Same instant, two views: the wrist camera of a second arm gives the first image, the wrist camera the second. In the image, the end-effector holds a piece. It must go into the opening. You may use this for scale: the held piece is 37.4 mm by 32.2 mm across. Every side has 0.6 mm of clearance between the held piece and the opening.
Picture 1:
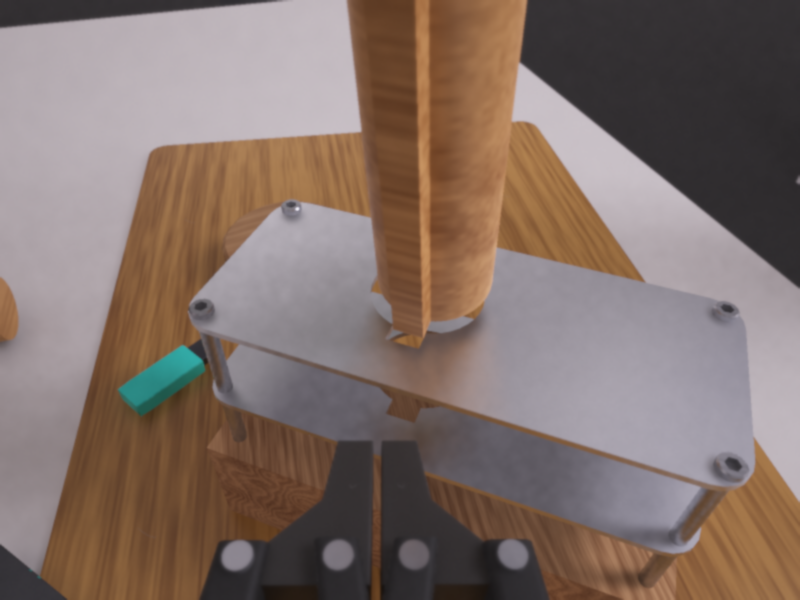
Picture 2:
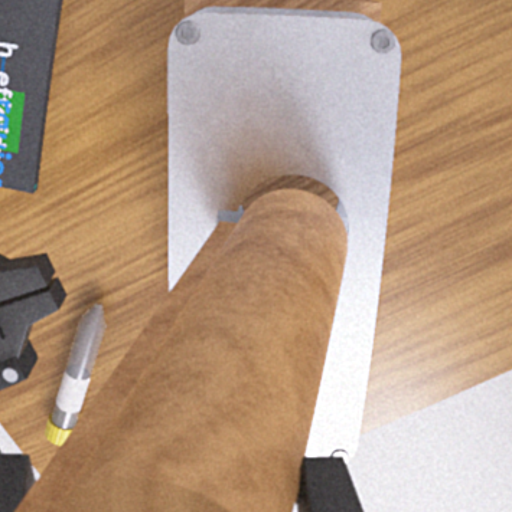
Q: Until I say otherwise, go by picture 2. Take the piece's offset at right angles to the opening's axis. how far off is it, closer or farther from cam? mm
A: farther, 1.7 mm
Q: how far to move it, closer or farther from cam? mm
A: closer, 1.7 mm
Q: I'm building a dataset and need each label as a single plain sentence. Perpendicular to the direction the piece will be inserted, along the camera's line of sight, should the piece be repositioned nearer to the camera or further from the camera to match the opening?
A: It should be repositioned nearer to the camera.
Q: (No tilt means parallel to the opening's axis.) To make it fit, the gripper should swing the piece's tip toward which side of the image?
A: Left
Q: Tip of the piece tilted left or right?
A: Right
